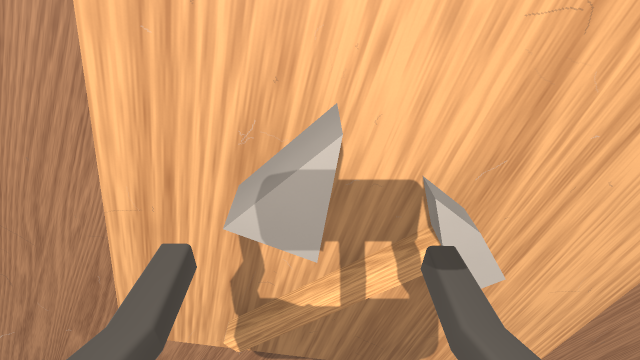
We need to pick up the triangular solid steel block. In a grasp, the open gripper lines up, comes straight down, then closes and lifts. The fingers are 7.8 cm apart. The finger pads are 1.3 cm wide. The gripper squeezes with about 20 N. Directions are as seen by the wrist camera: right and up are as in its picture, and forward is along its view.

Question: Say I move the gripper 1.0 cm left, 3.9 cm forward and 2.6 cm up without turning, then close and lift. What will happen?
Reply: It's held firmly, and lifts cleanly.
